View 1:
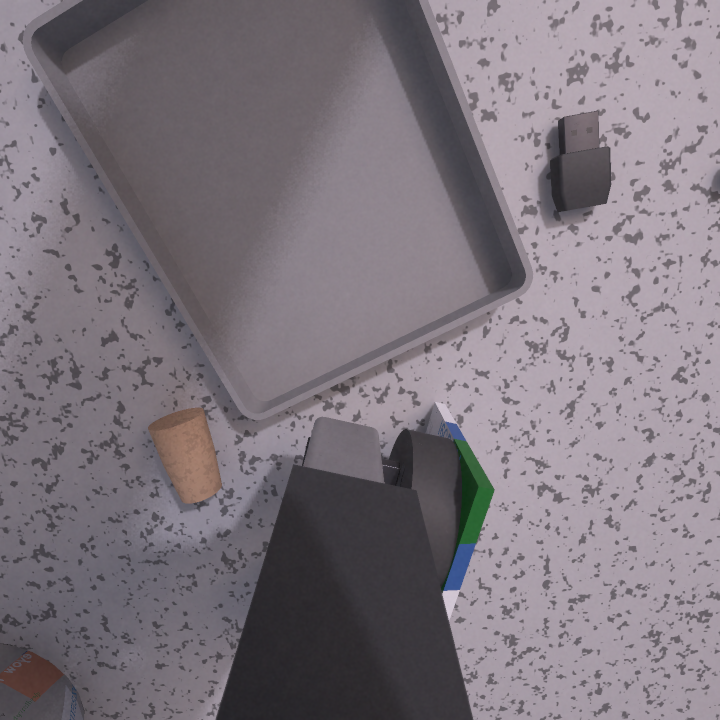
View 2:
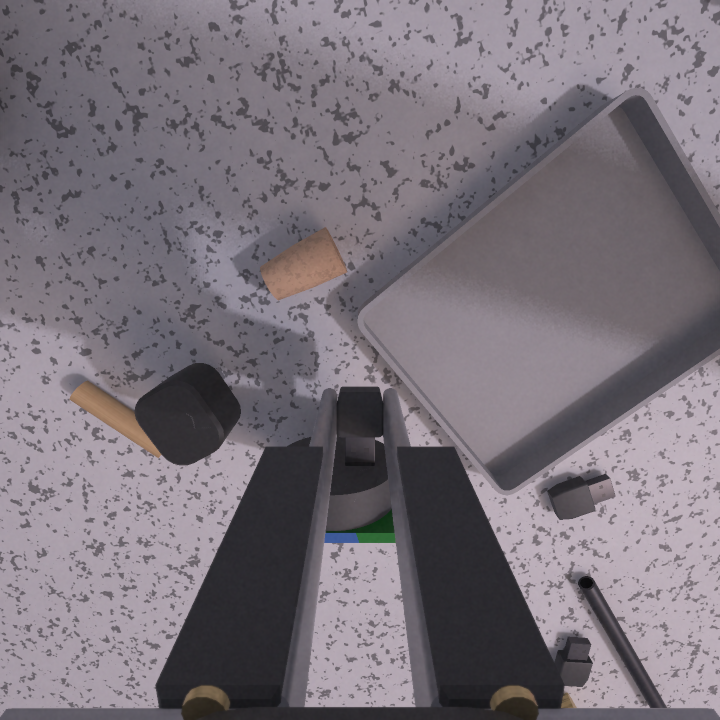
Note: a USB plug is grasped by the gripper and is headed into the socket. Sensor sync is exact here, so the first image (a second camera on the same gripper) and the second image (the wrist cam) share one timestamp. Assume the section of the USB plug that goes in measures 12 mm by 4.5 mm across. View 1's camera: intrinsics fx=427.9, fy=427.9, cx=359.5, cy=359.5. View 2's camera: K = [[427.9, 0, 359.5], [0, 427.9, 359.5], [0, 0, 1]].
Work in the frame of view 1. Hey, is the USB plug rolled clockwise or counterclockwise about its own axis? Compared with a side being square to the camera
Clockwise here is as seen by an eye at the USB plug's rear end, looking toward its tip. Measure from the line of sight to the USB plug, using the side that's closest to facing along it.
clockwise

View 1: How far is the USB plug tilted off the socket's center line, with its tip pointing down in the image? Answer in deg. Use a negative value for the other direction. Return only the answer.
0
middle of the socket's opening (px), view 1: (399, 482)
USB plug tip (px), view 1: (395, 481)
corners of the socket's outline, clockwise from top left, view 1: (403, 461), (405, 468), (395, 502), (394, 494)
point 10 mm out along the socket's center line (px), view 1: (369, 475)
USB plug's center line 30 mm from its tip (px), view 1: (305, 462)
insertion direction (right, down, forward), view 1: [0.97, 0.22, 0.06]
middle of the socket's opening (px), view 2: (360, 462)
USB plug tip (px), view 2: (360, 460)
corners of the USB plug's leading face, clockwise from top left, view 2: (345, 457), (374, 457), (374, 462), (345, 462)
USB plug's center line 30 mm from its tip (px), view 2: (359, 391)
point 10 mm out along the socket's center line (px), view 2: (360, 440)
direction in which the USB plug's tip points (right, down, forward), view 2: [0.00, 0.96, 0.26]
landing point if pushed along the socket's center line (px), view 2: (360, 463)
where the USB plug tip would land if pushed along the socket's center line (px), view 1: (399, 482)
